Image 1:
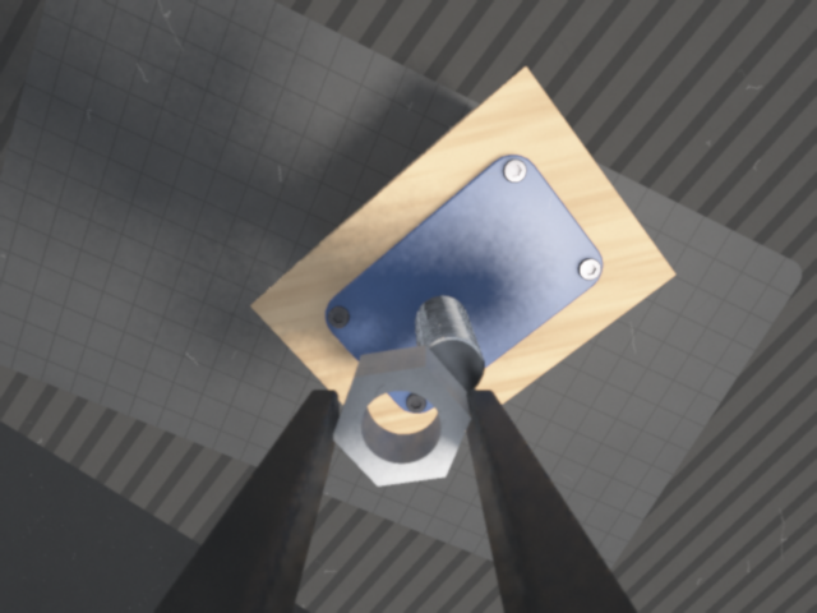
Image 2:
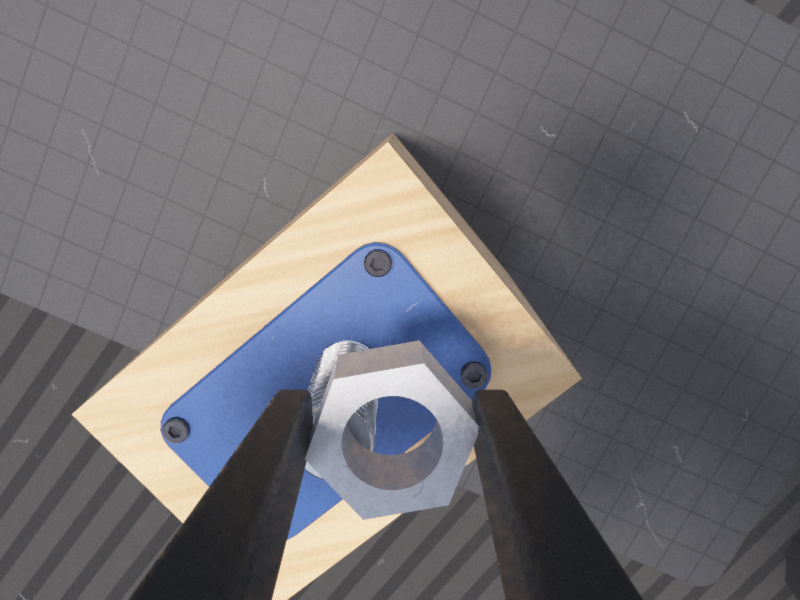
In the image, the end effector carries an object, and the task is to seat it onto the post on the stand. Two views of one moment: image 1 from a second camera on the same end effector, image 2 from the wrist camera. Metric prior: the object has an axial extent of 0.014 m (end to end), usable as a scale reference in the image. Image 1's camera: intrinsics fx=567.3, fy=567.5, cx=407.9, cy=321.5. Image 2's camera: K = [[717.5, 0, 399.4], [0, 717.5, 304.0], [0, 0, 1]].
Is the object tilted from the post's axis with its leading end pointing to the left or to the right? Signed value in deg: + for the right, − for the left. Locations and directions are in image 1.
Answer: 2
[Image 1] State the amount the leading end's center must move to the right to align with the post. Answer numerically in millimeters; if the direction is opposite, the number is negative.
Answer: 11.8
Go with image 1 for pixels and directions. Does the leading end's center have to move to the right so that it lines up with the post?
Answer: yes
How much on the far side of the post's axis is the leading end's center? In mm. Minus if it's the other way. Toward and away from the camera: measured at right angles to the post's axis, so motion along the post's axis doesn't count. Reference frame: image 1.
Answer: 6.2
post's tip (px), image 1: (451, 369)
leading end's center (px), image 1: (403, 401)
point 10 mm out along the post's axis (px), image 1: (454, 385)
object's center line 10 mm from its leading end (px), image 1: (401, 420)
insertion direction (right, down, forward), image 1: [0.00, -0.27, 0.96]
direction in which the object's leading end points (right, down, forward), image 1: [0.03, -0.29, 0.96]
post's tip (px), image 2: (332, 444)
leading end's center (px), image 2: (391, 412)
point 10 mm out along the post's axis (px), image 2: (327, 469)
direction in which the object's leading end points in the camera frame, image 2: [-0.03, -0.23, 0.97]
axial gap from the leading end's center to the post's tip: 1.6 mm
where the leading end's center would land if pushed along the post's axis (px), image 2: (391, 409)
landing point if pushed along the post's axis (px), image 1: (403, 398)
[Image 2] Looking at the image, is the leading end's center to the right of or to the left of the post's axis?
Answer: right
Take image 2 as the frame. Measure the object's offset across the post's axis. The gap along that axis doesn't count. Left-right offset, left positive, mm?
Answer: -10.1 mm
